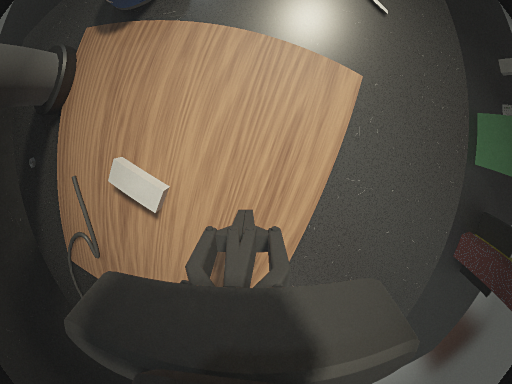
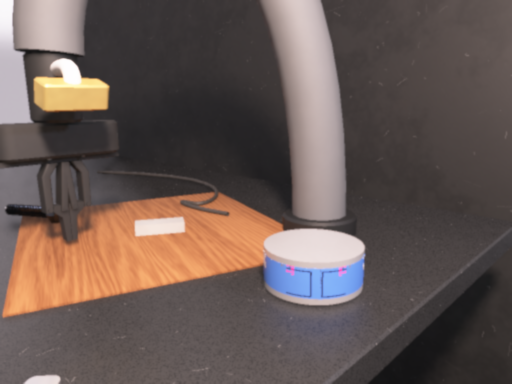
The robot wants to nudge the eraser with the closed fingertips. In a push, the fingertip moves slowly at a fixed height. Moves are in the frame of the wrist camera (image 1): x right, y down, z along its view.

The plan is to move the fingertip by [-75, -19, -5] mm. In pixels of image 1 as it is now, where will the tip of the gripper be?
[157, 192]

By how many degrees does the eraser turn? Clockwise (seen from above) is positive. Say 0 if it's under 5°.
0
